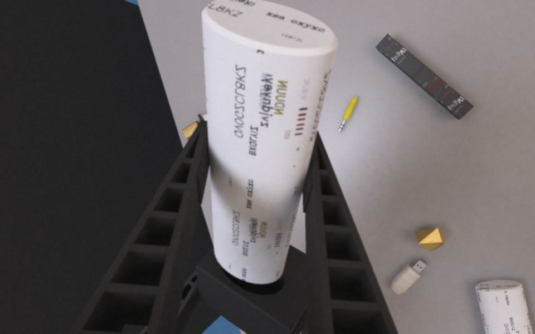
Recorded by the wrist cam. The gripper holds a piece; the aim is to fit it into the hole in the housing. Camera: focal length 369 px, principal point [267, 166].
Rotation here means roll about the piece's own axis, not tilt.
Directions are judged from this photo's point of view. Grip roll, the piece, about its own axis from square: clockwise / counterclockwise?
Clockwise

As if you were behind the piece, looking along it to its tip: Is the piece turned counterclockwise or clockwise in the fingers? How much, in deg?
Clockwise, 24°

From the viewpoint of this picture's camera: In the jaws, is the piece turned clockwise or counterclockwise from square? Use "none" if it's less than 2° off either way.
Clockwise

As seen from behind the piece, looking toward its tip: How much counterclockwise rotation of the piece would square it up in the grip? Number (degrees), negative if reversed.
24
